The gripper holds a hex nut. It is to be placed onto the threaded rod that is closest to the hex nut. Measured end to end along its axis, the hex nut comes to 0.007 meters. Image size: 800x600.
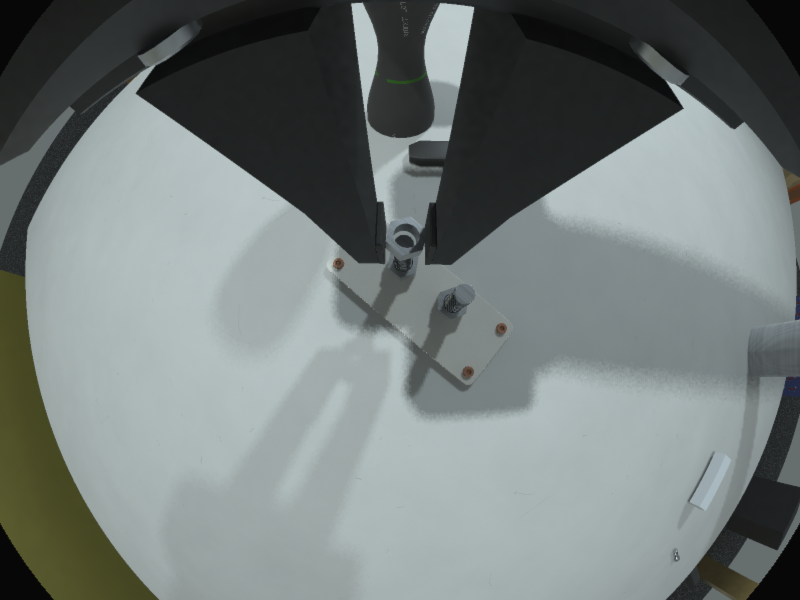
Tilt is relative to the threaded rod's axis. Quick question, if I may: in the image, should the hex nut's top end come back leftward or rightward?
It should come back 6° leftward.

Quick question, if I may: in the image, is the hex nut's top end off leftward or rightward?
It is off 6° rightward.

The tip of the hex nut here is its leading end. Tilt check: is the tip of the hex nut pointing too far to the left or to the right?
left
